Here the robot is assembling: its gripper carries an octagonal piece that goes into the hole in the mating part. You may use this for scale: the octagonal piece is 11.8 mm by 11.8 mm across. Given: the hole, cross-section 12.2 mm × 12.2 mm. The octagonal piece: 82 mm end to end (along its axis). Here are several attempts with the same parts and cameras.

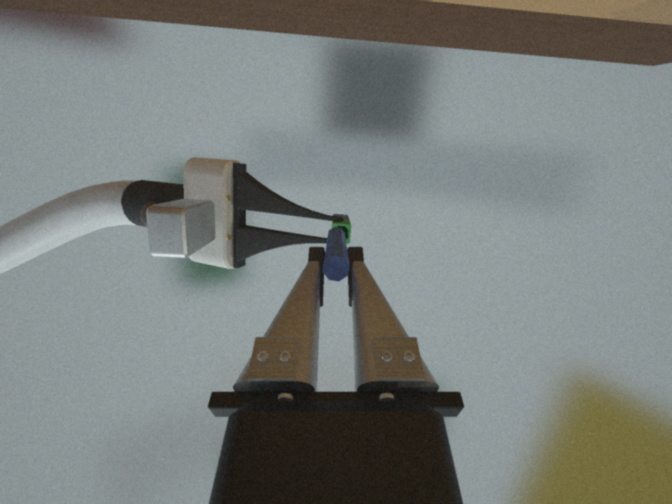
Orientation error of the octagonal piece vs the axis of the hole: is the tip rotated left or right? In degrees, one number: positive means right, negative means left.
0
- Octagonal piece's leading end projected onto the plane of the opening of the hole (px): [336, 232]
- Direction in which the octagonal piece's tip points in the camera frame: [0.00, -0.24, 0.97]
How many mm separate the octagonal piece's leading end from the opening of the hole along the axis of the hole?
Hard to tell from nearly end-on: about 2 to 26 mm. A look from the side would help.

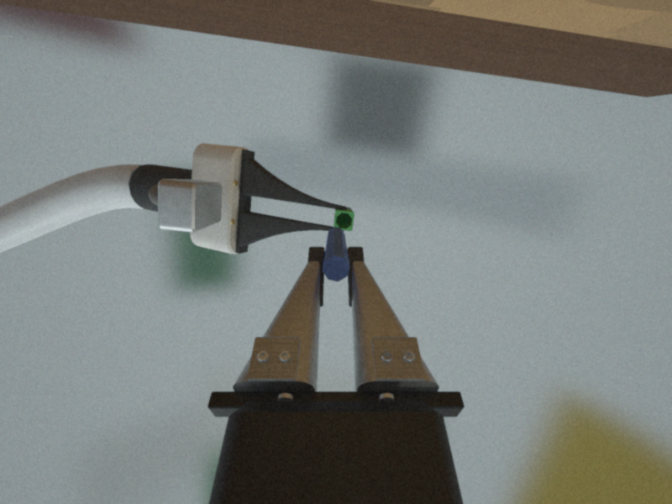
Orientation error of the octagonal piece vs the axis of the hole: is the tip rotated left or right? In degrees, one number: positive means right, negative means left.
0
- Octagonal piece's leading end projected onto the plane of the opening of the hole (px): [335, 231]
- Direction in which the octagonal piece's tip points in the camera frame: [0.00, -0.24, 0.97]
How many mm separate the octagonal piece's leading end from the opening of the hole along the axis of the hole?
Hard to tell from nearly end-on: about 10 to 35 mm. A look from the side would help.
